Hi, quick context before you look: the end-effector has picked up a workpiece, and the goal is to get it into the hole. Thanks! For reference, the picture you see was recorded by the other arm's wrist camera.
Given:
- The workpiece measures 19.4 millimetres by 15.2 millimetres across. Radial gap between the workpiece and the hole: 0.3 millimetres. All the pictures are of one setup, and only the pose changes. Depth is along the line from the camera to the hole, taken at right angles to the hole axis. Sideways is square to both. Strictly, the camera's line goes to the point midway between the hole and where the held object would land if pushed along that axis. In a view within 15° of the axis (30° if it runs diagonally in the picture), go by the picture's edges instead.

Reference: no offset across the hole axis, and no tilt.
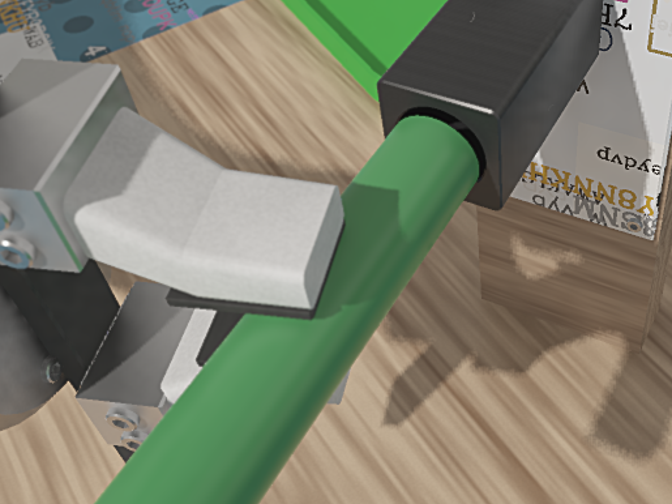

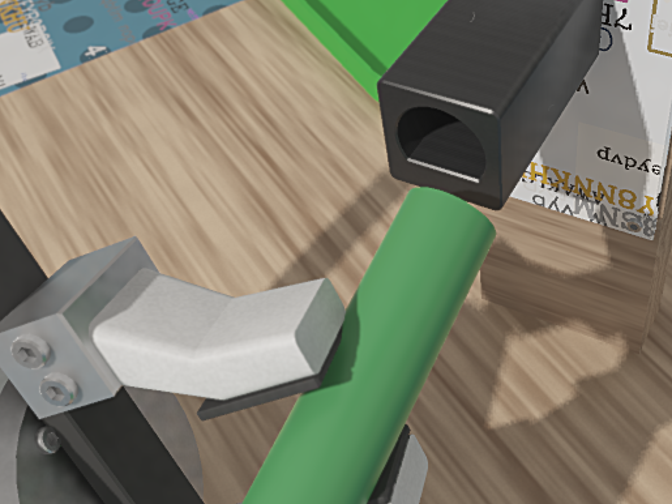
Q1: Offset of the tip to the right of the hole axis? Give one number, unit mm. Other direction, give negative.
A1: 9
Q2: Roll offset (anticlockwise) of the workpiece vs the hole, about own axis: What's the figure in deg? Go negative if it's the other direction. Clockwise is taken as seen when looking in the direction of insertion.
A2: -2
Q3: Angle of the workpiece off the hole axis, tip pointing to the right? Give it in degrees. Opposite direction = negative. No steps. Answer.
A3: -7
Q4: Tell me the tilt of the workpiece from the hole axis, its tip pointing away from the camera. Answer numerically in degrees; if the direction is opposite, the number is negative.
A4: -15

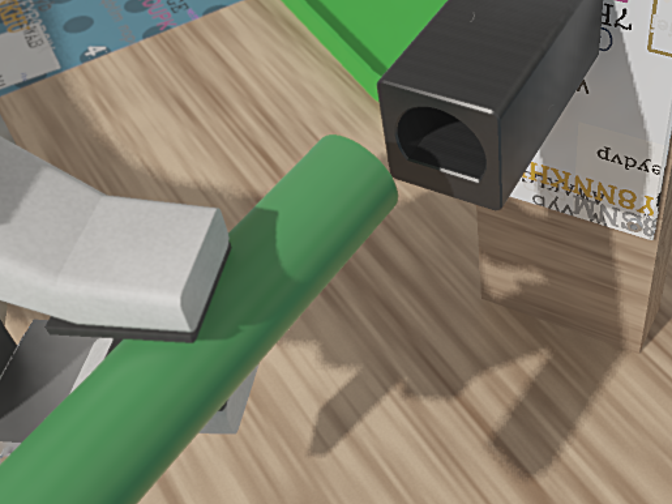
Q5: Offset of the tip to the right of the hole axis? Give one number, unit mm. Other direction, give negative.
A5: -10
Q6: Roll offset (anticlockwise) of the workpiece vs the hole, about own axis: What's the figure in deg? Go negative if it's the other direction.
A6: -15
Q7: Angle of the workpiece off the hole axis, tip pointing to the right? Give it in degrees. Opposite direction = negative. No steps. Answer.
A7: 4
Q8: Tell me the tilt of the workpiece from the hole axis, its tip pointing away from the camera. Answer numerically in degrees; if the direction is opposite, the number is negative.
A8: -6

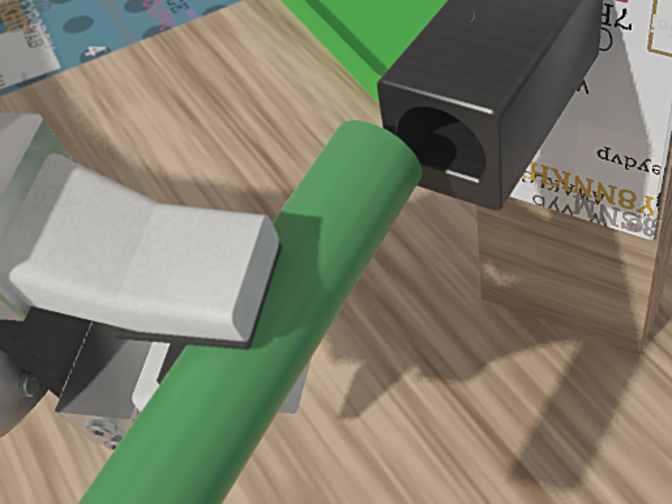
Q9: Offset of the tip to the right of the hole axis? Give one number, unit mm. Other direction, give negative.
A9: -9
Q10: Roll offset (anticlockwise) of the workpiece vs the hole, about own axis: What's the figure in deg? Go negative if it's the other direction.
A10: 13
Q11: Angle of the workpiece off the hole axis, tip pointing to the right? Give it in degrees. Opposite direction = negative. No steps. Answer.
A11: -4
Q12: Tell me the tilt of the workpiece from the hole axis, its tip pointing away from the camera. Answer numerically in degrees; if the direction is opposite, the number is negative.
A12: -7

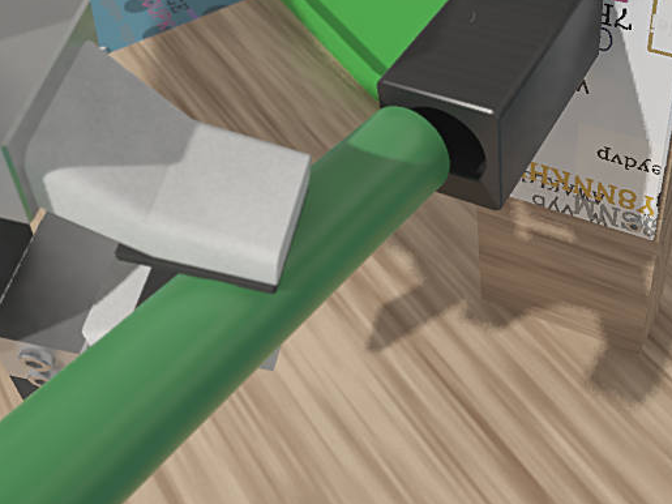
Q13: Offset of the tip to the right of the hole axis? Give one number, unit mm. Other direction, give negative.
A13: -5
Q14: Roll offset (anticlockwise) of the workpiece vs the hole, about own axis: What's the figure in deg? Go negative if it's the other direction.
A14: -3
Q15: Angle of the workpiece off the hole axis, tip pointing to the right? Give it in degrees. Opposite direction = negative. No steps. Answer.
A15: 7
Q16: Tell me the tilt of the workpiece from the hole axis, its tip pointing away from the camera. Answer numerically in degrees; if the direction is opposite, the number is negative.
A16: 5

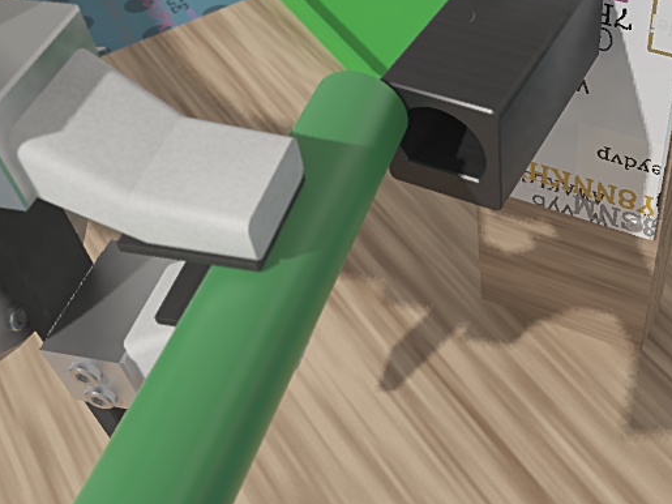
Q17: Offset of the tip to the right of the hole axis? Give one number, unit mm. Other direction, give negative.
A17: -17
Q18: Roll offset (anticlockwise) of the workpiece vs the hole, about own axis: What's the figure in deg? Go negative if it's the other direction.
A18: 18
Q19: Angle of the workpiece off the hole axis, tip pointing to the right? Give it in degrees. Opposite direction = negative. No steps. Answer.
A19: -9
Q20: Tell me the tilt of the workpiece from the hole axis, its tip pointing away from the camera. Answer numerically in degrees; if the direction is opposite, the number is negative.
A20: 7

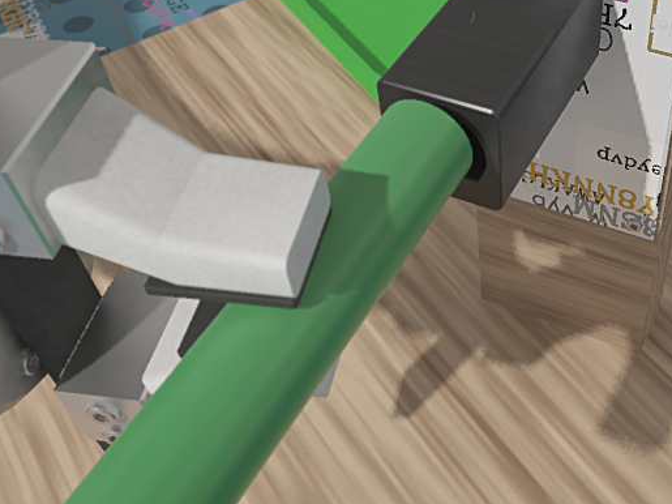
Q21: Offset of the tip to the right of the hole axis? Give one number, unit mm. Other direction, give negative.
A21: -3
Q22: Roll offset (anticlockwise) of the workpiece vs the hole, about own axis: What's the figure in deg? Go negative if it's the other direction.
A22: 0
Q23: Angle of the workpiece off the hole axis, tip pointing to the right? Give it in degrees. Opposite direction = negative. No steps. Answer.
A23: 0
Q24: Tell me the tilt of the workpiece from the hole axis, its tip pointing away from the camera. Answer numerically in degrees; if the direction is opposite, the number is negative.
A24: 0

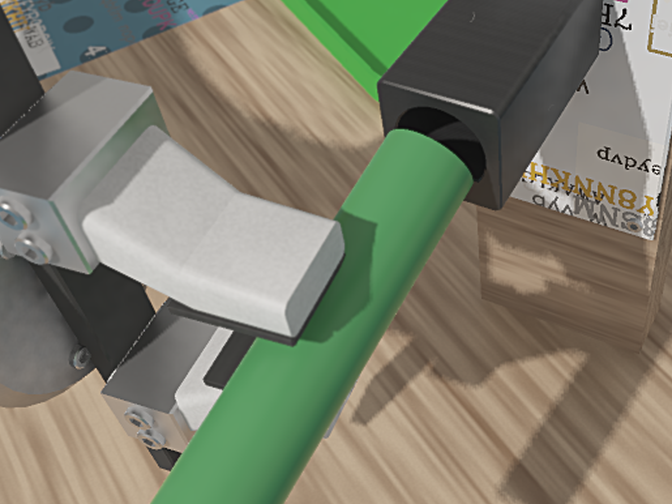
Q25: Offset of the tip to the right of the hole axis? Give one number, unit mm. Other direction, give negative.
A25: 0
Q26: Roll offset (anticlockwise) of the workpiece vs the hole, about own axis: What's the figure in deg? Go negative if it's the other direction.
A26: 2
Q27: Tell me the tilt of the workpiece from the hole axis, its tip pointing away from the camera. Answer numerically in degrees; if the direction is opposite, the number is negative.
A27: -16
